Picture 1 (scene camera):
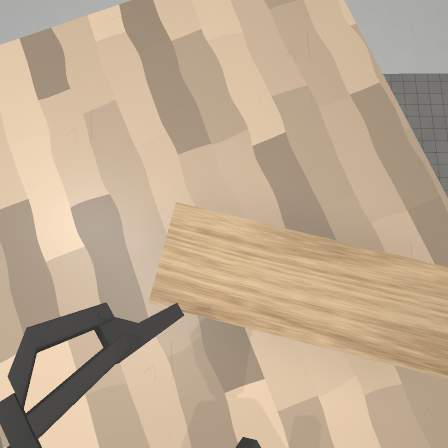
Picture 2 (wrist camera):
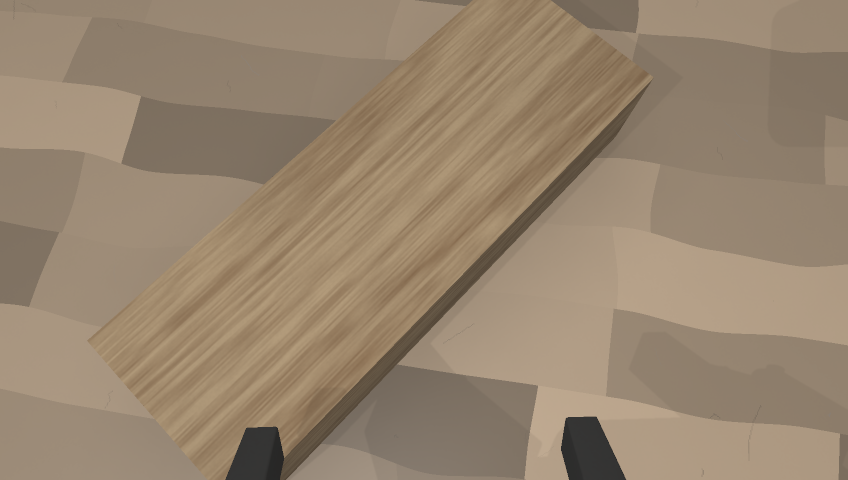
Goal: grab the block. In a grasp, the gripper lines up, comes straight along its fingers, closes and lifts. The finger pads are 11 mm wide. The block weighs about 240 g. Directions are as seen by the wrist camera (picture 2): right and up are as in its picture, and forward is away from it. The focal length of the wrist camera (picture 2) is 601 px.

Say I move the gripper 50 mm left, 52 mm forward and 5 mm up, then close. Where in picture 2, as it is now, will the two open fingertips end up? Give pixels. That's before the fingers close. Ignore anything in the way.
(161, 373) and (367, 367)

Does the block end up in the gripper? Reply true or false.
false

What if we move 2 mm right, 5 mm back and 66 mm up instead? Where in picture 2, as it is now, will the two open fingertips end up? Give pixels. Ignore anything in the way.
(286, 152) and (579, 144)

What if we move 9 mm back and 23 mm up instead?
(271, 350) and (572, 340)
